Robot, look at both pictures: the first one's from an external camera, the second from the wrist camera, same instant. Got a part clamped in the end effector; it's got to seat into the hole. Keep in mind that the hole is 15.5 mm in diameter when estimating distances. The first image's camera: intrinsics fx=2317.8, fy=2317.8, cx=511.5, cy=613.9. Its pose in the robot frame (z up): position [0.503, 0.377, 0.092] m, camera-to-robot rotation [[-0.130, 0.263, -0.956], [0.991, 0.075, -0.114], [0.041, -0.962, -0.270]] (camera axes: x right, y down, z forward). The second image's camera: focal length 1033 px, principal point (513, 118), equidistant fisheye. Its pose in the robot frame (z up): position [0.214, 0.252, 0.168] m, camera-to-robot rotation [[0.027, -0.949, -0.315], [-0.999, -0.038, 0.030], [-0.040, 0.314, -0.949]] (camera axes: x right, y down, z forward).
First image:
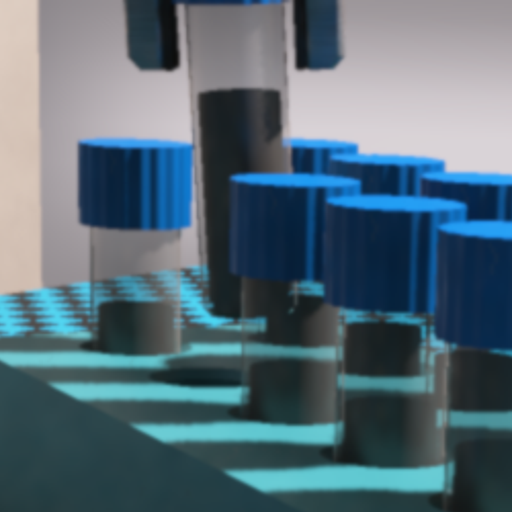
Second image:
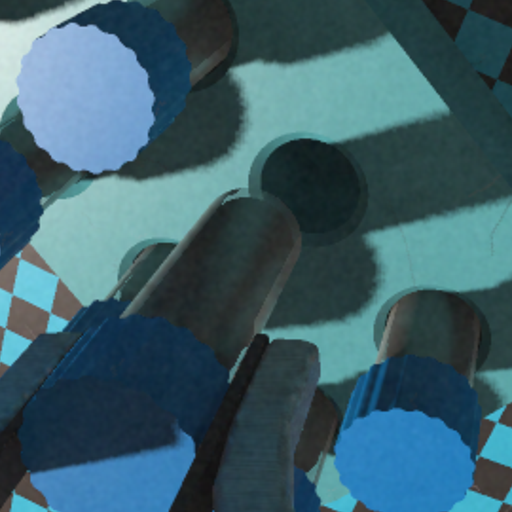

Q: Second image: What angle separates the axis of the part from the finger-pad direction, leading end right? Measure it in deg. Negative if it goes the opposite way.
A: 0
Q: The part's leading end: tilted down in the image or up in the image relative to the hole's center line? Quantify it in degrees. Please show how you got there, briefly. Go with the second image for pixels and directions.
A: Leading end at (252, 234)
50 mm back along its center line: (140, 411)
If it were straight, that would be at (125, 438)
The difference has a component of 29.4 px up in the image
At about 8.31 px/mm, that's 29.4 / 8.31 = 3.5 mm
Its tail end leans asin(3.5 / 50) = 4° that way, so its leading end points down in the image
Answer: down, 4°
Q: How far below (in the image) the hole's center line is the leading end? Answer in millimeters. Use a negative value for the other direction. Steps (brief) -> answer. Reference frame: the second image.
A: Leading end at (252, 234), hole at (307, 190)
Gap along the axis ≈ 10.5 mm
Pushed straight in, it lands at (270, 205)
Its miss has a component of 16.2 px down in the image
Scale that way ≈ 6.15 px/mm
Offset = 16.2 / 6.15 = 2.6 mm
Answer: 2.6
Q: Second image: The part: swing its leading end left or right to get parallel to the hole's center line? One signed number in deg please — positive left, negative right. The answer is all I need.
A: -3
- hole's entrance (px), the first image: (208, 377)
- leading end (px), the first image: (250, 310)
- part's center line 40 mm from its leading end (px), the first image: (236, 46)
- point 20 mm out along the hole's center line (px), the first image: (209, 248)
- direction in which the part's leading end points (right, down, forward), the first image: [0.01, 0.94, 0.33]
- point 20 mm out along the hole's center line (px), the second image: (274, 248)
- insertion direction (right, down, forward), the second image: [0.04, -0.31, 0.95]
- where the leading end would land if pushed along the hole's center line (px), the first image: (249, 377)
